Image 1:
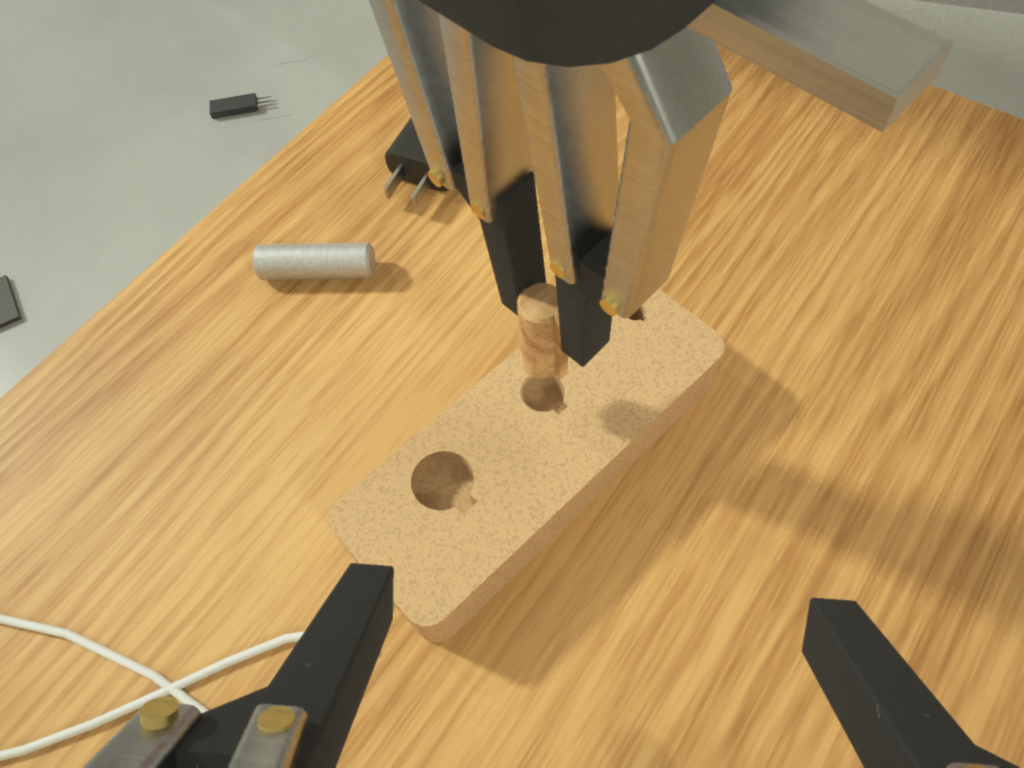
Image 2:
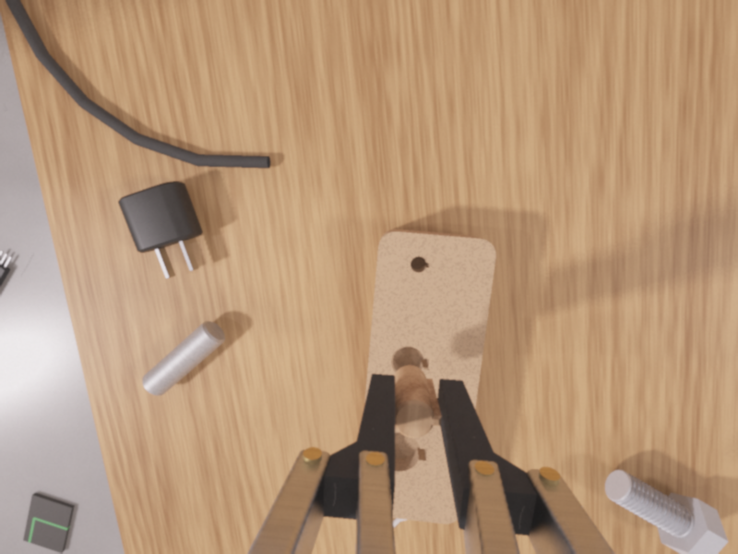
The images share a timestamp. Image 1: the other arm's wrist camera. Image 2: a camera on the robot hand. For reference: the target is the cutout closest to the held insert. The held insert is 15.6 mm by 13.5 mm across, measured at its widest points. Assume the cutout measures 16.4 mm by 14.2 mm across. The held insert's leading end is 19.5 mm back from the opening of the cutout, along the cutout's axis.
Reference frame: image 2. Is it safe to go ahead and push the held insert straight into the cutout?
Yes. It's lined up and straight, so guide it straight in.
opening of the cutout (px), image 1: [543, 391]
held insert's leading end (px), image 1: [542, 360]
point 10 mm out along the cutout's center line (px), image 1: [543, 376]
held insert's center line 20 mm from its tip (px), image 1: [542, 324]
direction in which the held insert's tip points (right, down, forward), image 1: [0.05, 0.48, 0.88]
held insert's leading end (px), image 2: [409, 380]
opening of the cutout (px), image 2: [408, 362]
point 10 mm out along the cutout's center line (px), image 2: [409, 370]
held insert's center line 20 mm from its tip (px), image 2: [412, 403]
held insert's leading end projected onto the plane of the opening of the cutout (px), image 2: [407, 362]
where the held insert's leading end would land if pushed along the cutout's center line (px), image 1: [542, 391]
